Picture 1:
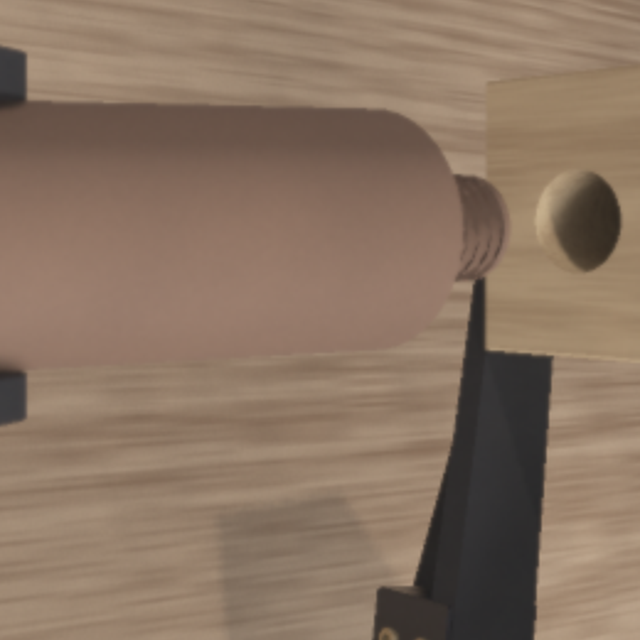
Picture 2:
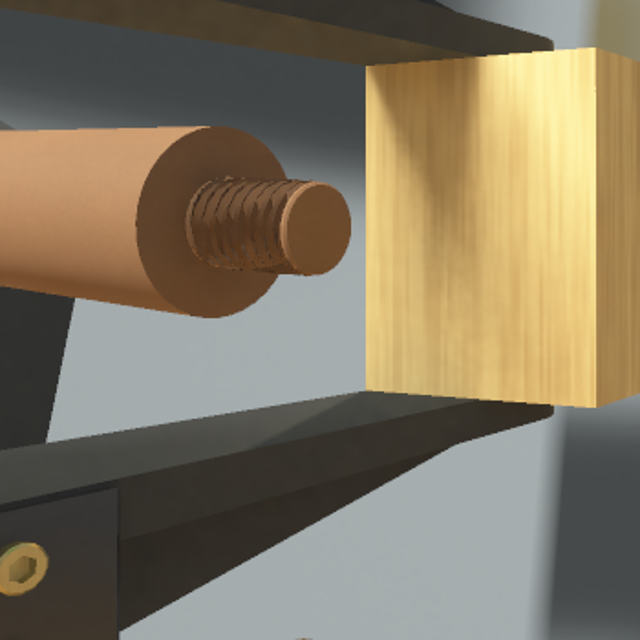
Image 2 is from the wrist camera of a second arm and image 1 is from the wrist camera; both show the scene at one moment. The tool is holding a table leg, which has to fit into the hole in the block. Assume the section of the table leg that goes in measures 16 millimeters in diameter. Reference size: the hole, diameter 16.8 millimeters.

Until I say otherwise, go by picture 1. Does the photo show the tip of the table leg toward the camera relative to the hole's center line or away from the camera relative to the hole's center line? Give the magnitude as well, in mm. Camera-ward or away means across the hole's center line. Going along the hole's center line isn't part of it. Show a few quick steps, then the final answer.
Picture 1: tip at [469, 227], hole at [577, 221]
Picture 2: tip at [320, 228], hole at [462, 240]
Let g be the gap along the axis, d the offset away from picture 1's camera, and s the offset downward in picture 1
s ≈ 1.0 mm
In picture 1 it looks 15.2 mm out along the axis: 0.61 g + 0.79 d = 15.2
In picture 2 it looks 22.6 mm out along the axis: 0.8 g - 0.01 d + 0.59 s = 22.6
Solving: g = 27.5 mm, d = -2.0 mm
Final answer: 2.0 mm toward
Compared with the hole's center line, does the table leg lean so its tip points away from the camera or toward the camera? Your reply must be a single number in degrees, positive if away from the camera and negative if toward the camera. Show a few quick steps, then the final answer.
Tip at [469, 227]
50 mm back along its center line: [210, 232]
If it were straight, that would be at [196, 228]
The difference has a component of 13.0 px toward the camera
At about 4.88 px/mm, that's 13.0 / 4.88 = 2.7 mm
Its tail end leans asin(2.7 / 50) = 3° that way, so its tip points away from the camera
Final answer: 3
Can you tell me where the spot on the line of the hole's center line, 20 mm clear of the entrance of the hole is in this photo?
[493, 221]
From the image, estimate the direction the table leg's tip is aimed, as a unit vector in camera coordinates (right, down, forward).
[0.76, -0.03, 0.65]
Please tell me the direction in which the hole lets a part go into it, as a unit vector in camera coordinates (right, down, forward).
[0.79, -0.01, 0.61]
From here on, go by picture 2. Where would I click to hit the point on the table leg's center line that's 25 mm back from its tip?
[208, 221]
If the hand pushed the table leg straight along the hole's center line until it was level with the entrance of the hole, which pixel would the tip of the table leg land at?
[458, 228]
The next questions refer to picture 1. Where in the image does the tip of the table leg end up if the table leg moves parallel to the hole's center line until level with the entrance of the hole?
[586, 227]
